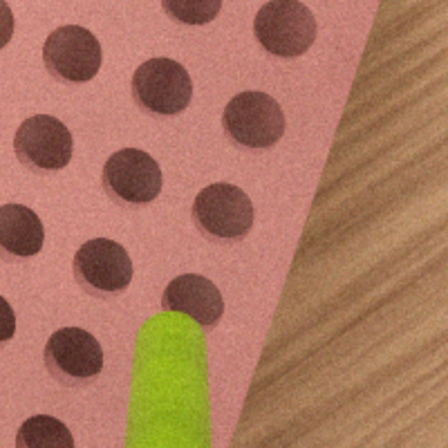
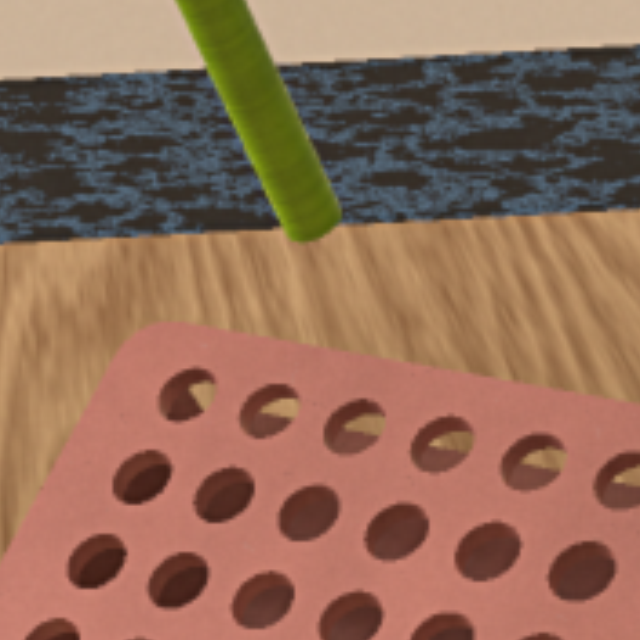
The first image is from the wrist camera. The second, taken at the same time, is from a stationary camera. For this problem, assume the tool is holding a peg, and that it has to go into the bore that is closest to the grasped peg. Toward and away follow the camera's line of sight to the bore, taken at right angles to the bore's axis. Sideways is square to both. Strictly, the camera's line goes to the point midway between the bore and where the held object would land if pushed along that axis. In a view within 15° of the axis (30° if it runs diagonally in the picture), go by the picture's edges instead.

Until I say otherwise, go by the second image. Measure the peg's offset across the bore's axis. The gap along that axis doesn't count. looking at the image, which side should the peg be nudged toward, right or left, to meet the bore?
left
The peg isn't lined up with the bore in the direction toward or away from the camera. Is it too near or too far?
Too far
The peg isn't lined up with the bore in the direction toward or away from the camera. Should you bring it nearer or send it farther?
Nearer
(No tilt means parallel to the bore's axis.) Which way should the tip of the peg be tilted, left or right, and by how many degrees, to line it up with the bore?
Right, 5 degrees
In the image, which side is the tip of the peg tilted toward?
Left
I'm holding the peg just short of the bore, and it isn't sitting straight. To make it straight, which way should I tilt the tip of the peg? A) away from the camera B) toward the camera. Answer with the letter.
A
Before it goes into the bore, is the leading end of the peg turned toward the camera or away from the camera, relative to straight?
toward
